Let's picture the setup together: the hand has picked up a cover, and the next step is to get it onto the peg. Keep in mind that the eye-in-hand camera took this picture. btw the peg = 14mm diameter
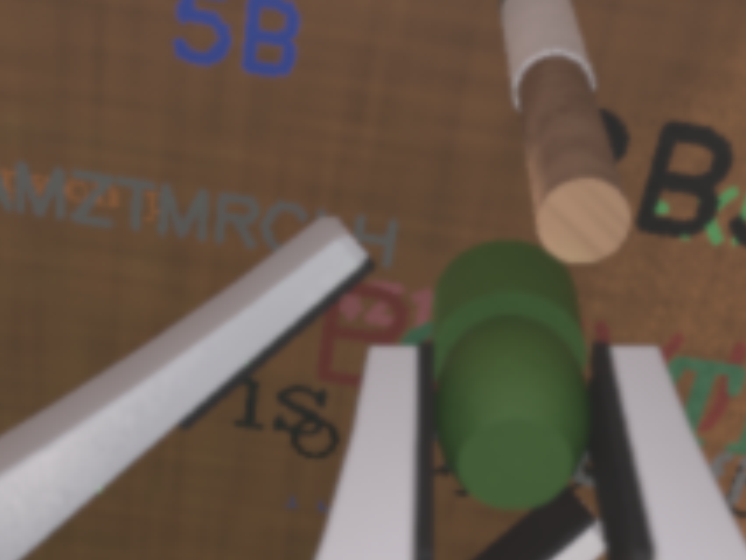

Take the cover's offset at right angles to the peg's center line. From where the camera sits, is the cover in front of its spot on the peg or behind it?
in front

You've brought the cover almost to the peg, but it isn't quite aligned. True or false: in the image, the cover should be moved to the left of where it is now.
False
